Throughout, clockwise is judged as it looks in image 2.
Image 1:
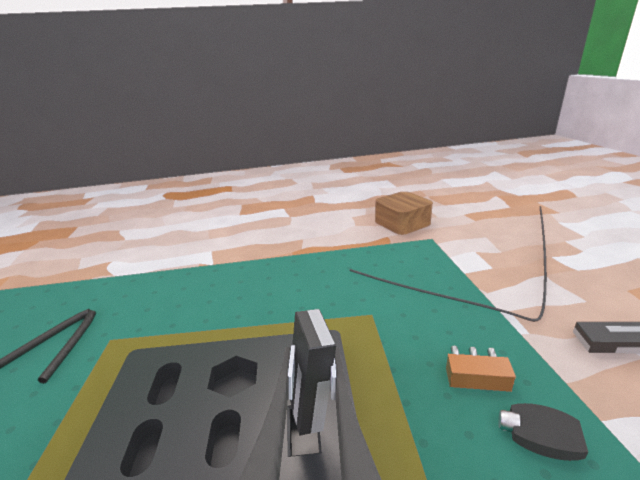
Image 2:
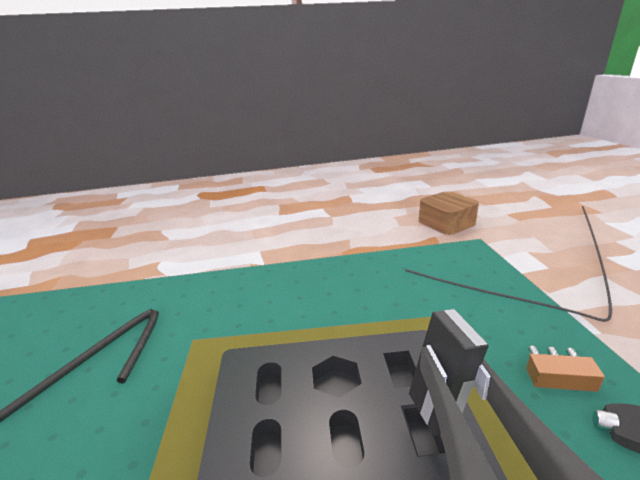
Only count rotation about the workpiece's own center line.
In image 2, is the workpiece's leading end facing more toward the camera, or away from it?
Away

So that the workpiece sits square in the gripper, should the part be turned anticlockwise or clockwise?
Clockwise
